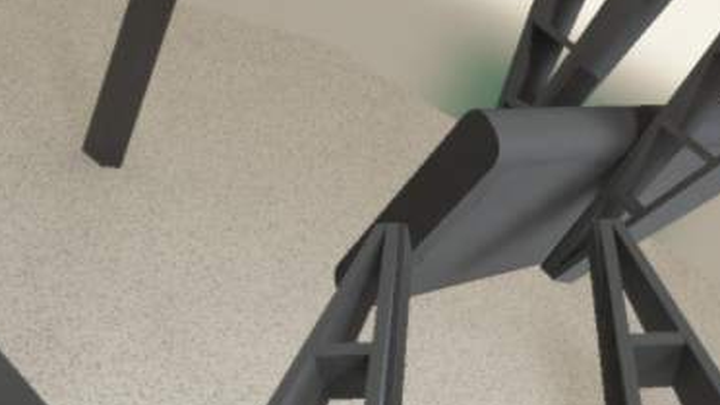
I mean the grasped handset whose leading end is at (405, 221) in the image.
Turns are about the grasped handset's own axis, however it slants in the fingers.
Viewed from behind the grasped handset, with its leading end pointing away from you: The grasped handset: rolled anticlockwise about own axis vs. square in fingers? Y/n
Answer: Yes

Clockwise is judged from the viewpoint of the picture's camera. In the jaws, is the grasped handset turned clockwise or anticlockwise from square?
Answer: Clockwise
